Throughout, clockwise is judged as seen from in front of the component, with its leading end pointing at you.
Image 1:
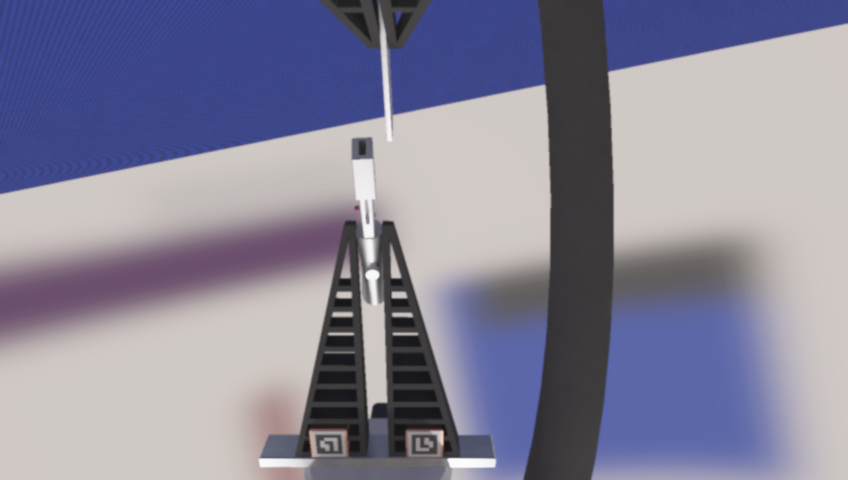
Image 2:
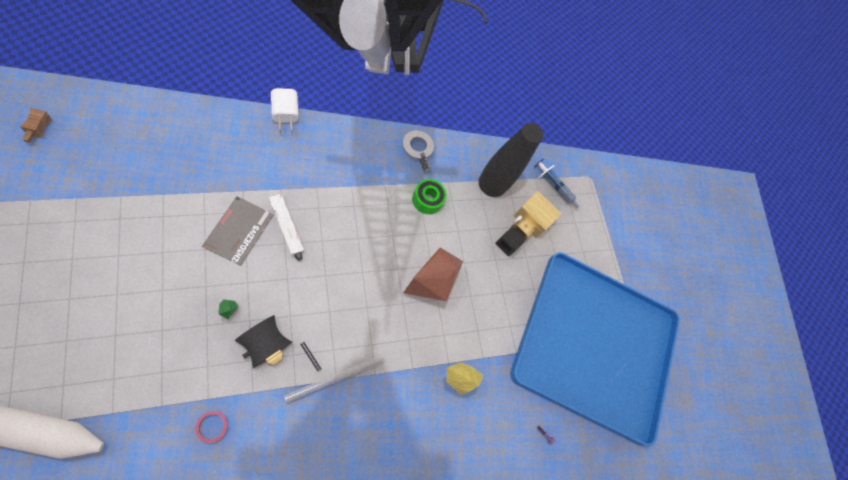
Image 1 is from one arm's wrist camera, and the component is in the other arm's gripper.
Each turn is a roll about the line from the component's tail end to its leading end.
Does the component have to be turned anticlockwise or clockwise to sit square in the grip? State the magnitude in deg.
clockwise, 6.1°
